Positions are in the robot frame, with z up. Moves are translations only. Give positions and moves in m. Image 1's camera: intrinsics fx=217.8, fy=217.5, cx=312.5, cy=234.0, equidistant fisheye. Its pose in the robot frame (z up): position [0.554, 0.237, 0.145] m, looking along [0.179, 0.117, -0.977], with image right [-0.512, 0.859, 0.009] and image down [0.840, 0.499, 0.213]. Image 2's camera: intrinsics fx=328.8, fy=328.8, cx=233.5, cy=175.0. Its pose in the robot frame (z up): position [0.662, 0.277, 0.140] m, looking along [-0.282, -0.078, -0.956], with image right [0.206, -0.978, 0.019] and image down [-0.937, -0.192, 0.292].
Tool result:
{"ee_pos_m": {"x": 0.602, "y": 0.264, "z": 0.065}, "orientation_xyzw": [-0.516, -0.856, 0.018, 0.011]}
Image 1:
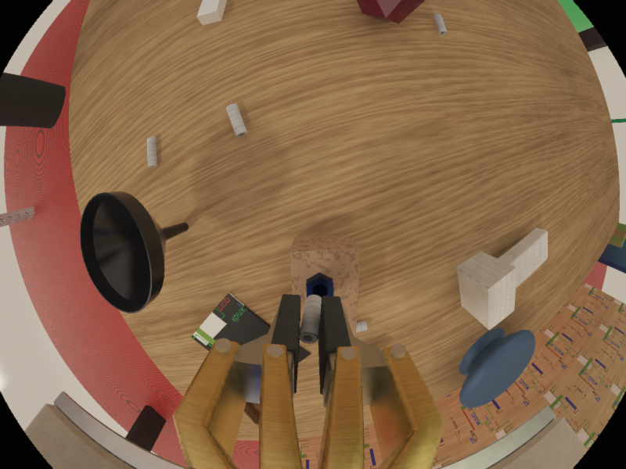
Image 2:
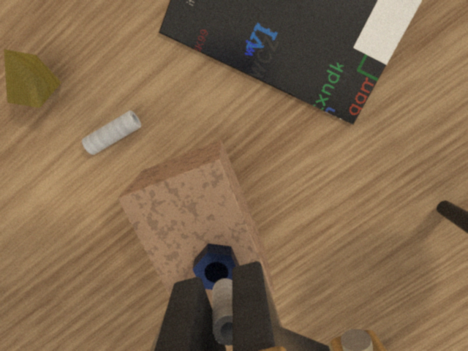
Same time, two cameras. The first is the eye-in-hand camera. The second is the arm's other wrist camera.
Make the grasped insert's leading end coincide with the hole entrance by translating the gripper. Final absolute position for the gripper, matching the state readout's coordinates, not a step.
{"x": 0.601, "y": 0.267, "z": 0.054}
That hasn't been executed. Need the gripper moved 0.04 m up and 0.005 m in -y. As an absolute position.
{"x": 0.602, "y": 0.259, "z": 0.105}
